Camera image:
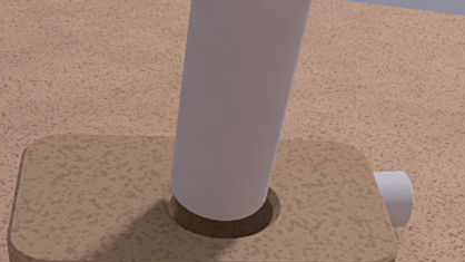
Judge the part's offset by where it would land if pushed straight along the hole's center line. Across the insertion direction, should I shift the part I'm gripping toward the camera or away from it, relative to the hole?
I should shift it away from the camera.
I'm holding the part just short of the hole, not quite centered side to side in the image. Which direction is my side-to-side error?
Leftward.
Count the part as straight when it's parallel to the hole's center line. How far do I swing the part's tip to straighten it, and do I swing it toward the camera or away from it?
9°, toward the camera
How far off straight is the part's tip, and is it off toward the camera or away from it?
9°, away from the camera
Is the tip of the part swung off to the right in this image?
No.
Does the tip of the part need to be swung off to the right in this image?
Yes.
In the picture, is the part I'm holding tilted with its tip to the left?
Yes
